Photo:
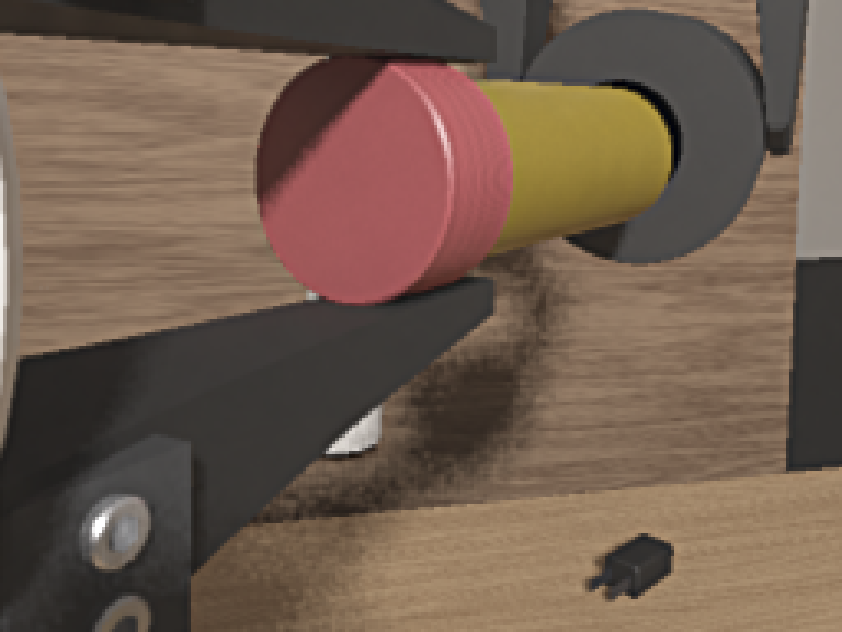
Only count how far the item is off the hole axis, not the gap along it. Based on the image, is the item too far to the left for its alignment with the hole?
No
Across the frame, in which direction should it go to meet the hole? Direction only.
left
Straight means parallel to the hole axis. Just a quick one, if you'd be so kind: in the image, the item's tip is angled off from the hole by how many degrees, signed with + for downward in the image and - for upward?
+4°
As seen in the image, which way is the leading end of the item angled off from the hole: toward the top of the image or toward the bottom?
bottom
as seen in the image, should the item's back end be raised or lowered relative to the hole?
it should be lowered.
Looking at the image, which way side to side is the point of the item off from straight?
Right
